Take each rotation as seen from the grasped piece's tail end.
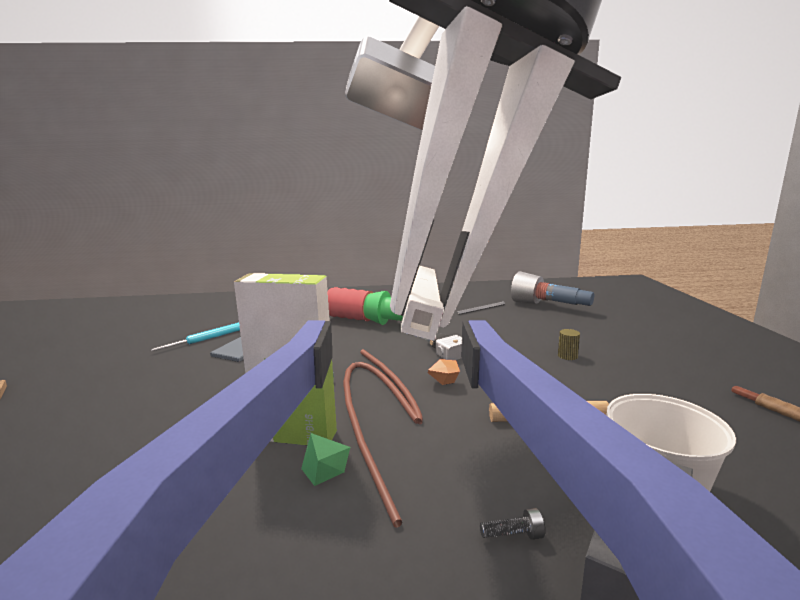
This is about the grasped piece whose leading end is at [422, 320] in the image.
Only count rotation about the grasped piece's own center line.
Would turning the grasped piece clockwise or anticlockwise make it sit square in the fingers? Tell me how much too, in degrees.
5 degrees anticlockwise

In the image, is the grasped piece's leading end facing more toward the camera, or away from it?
Toward
